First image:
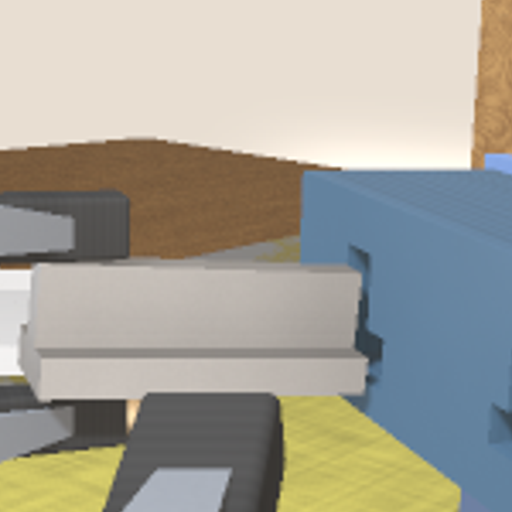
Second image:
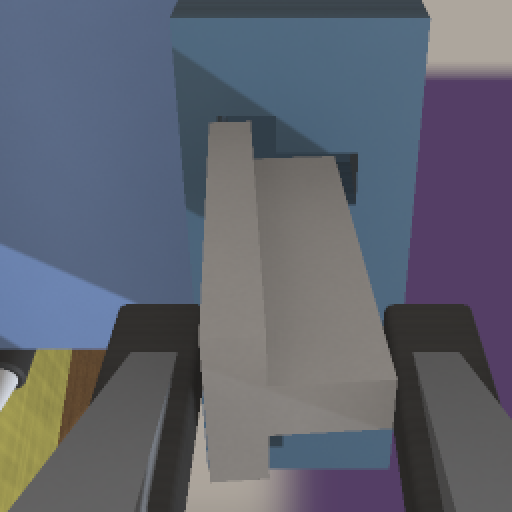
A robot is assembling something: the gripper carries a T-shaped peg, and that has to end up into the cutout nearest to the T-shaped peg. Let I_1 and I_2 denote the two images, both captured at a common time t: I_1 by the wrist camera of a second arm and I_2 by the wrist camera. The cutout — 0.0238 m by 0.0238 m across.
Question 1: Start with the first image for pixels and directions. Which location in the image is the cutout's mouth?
(356, 311)
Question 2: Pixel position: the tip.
(348, 324)
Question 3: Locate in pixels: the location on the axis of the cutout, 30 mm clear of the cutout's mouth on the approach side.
(199, 322)
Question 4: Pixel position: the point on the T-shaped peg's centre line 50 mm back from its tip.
(74, 320)
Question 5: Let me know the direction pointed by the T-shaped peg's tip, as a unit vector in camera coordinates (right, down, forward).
[0.88, 0.03, 0.48]
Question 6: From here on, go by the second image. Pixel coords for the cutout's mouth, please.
(288, 179)
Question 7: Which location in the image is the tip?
(273, 177)
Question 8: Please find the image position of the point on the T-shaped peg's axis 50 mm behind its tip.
(296, 368)
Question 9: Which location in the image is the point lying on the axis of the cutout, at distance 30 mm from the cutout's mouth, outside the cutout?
(287, 280)
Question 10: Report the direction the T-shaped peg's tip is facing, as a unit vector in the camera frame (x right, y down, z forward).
[-0.08, -0.50, 0.86]
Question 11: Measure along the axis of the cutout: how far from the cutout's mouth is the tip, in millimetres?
1.0 mm
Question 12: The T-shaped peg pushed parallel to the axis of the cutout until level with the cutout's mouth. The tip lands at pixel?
(273, 174)
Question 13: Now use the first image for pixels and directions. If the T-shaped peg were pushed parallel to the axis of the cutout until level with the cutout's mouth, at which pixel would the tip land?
(353, 323)
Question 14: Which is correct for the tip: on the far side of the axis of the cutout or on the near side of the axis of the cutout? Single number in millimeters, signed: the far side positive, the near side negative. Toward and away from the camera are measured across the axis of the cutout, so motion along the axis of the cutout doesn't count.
1.7
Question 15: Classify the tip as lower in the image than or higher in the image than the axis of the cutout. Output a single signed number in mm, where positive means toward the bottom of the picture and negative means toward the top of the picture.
2.2
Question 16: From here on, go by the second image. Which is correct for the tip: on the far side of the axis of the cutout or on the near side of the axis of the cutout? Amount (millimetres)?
near side, 0.9 mm
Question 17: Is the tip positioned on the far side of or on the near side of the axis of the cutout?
near side
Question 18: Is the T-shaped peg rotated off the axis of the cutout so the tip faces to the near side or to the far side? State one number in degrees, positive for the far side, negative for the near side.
2
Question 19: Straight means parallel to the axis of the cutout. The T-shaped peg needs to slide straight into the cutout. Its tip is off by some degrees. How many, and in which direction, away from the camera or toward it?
2 degrees, away from the camera.
